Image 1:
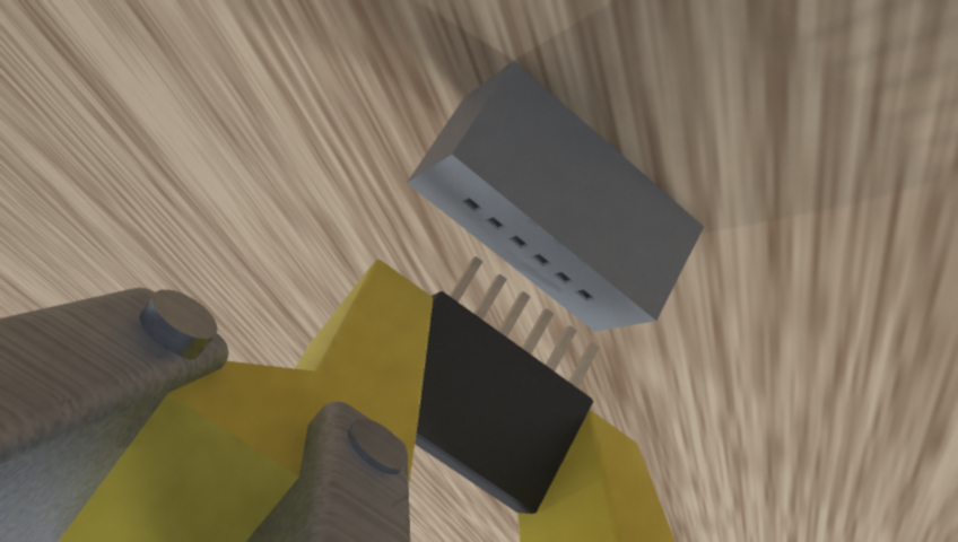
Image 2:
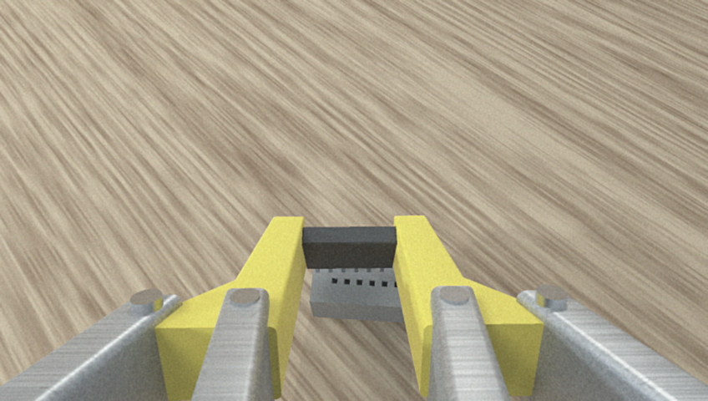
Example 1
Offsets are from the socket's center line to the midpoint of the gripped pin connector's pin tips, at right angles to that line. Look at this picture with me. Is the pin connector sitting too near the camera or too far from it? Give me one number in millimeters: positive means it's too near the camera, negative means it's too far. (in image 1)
-3 mm

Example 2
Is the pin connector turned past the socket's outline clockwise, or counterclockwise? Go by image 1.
counterclockwise

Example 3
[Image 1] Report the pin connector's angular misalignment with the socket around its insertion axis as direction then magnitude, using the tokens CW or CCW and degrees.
CCW 4

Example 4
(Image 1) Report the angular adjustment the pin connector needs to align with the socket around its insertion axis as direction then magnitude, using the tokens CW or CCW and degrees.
CW 4

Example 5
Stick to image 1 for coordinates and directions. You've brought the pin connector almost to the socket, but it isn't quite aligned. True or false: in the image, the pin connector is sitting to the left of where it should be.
False

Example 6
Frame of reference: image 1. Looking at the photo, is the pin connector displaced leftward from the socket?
No
